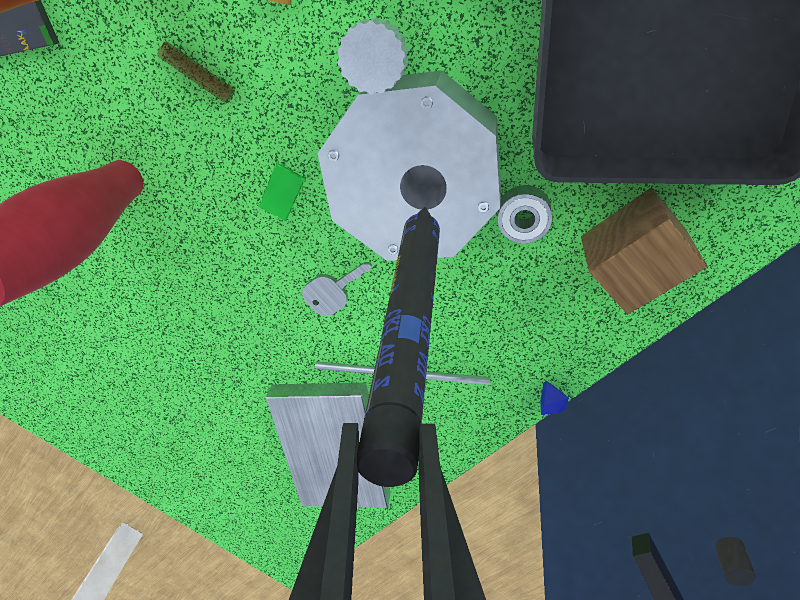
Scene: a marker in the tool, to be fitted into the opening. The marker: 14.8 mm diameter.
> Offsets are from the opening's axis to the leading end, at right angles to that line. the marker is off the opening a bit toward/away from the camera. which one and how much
toward, 1.5 mm
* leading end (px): (425, 208)
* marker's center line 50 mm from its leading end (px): (416, 264)
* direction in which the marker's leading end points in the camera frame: [0.10, -0.54, 0.83]
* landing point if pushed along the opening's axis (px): (431, 187)
